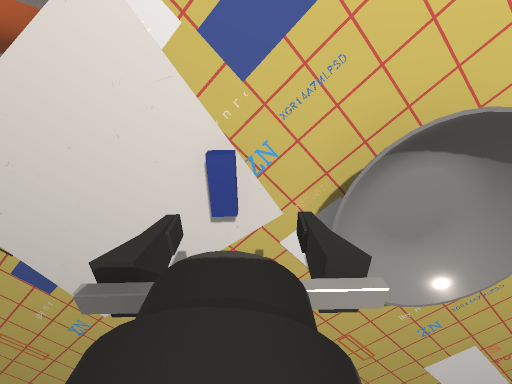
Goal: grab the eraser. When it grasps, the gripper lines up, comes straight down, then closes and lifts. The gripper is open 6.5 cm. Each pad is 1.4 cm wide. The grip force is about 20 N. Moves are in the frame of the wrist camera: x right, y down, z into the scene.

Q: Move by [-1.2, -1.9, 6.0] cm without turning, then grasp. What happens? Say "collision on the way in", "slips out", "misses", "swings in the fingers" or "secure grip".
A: misses

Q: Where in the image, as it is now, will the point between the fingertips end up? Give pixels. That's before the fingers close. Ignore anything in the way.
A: [230, 191]

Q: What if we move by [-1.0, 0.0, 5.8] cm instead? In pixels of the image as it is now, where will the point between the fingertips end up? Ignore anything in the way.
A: [232, 213]

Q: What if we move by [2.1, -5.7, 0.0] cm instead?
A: [275, 121]
